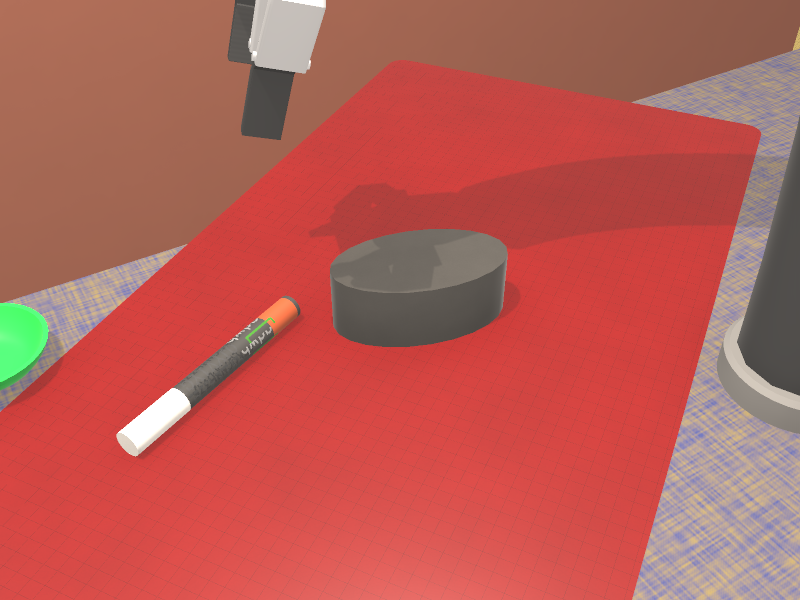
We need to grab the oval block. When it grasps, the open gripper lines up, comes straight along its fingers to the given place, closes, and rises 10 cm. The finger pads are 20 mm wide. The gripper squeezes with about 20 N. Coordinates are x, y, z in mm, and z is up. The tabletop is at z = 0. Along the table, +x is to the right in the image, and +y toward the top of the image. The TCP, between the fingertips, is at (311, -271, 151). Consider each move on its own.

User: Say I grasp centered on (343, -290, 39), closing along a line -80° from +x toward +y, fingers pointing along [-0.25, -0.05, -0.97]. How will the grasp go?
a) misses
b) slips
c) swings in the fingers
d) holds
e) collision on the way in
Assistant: b

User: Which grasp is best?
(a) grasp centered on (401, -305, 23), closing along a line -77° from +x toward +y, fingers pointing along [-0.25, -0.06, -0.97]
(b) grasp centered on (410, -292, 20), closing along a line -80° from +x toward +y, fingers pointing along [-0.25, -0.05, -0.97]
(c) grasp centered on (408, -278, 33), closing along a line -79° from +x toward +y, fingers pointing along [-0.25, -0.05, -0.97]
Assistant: (c)

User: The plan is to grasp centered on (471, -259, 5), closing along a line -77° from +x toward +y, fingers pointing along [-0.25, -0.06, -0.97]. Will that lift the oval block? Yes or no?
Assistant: No

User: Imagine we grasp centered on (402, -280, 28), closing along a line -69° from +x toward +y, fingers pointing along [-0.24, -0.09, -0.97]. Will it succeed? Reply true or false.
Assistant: true

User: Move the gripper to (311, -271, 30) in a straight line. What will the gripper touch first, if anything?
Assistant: Nothing

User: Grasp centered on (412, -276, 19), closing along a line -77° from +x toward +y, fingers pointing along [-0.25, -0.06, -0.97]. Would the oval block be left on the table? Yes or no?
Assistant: No
